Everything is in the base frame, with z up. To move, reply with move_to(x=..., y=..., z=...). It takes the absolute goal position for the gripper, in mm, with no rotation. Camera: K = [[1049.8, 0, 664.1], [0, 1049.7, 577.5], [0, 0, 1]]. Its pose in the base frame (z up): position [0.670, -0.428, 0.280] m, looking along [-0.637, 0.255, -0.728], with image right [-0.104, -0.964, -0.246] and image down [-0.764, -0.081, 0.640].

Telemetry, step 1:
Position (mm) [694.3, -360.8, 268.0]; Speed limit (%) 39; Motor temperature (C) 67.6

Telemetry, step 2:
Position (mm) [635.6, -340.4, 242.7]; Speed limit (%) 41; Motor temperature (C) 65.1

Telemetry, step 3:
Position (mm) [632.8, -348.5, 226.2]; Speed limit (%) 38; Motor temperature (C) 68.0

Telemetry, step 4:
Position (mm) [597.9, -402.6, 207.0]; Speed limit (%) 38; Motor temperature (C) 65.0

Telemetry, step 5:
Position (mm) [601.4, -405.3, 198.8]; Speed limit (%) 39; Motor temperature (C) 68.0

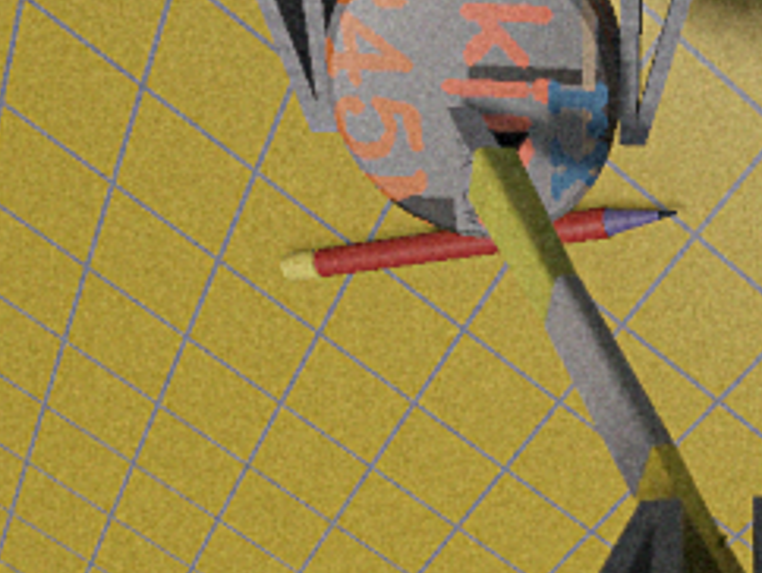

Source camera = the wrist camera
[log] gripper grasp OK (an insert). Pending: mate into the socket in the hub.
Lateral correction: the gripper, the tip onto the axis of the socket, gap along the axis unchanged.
move_to(x=596.2, y=-410.8, z=197.4)

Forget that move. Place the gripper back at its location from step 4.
move_to(x=597.9, y=-402.6, z=207.0)
